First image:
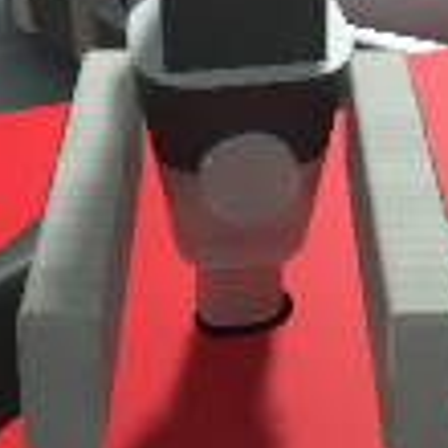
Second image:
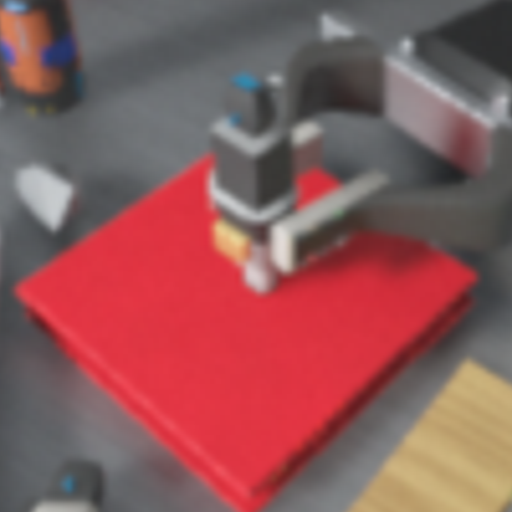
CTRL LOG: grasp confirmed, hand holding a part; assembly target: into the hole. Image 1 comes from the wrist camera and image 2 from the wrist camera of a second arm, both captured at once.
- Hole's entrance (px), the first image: (243, 310)
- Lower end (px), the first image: (239, 304)
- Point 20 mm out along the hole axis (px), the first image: (225, 121)
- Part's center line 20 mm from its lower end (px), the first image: (238, 122)
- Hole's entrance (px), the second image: (261, 281)
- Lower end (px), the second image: (261, 281)
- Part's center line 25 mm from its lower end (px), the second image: (255, 203)
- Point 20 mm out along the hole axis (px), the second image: (257, 225)
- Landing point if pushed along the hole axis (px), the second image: (261, 282)
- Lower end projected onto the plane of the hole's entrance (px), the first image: (239, 308)

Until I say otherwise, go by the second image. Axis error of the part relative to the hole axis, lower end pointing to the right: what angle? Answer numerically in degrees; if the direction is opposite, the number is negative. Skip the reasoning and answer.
0.1

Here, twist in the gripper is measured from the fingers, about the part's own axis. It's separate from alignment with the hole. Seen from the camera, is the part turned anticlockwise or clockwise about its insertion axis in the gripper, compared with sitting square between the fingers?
Anticlockwise

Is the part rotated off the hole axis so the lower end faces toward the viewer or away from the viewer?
Toward
